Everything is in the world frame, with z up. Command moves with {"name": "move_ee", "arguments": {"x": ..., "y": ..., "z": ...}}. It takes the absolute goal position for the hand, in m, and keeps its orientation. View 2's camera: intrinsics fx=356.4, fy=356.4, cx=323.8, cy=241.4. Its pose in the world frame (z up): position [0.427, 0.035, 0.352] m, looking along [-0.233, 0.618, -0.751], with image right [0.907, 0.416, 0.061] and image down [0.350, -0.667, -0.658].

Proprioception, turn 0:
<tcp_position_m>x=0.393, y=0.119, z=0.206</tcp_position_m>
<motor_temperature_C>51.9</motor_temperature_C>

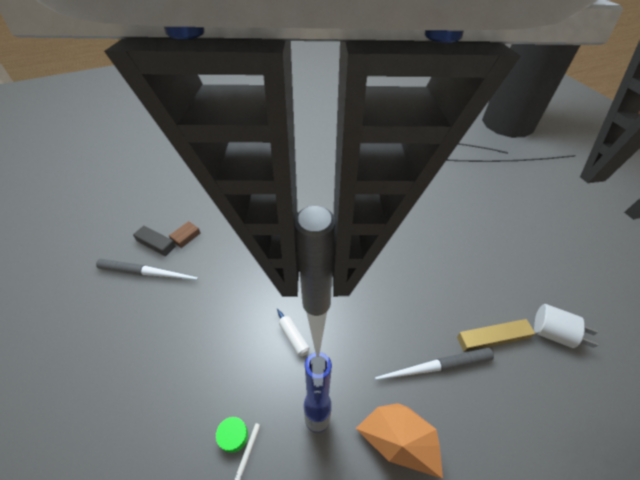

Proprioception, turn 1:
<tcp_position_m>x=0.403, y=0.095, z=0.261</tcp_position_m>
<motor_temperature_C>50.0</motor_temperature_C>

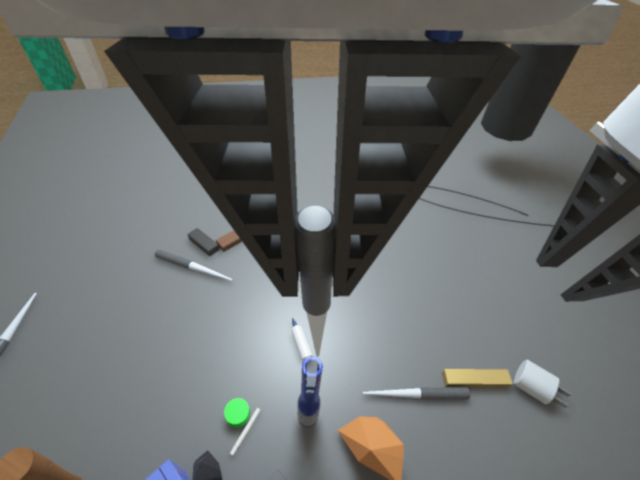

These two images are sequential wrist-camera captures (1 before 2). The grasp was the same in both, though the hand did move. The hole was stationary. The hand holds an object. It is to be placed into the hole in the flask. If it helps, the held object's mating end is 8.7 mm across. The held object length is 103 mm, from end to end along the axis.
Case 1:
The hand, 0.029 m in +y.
{"name": "move_ee", "arguments": {"x": 0.403, "y": 0.124, "z": 0.261}}

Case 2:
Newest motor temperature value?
50.0 C
